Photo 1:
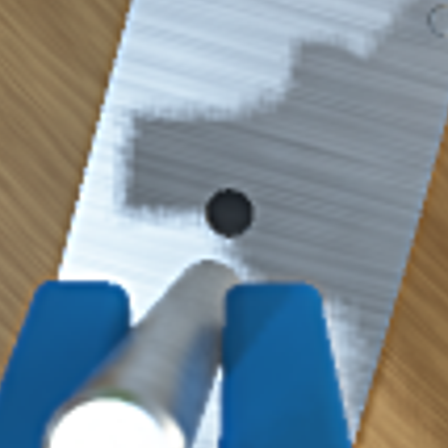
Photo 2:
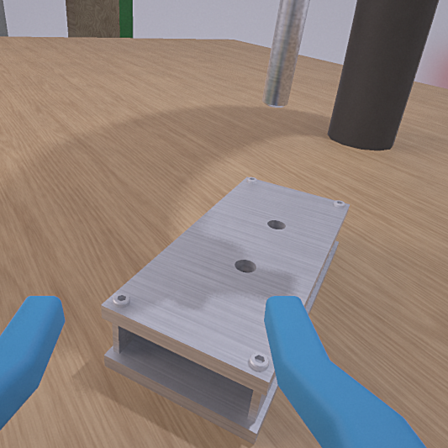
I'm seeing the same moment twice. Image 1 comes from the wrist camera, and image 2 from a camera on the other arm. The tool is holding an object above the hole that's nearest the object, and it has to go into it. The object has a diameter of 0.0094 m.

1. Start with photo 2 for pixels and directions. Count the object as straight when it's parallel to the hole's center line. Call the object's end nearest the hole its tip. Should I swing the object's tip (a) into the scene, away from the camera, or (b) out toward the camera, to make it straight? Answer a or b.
b
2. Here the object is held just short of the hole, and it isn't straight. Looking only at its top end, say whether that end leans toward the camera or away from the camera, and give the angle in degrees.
Toward the camera, 3.1°
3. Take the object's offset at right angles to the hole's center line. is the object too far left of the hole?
no
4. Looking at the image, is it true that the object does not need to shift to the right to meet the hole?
Yes
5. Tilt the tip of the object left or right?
Right
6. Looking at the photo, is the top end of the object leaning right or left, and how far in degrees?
Right, 1.8°
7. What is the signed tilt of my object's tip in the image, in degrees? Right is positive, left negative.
-1.8°
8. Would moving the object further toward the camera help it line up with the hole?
Yes
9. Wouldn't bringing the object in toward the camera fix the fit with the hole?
Yes
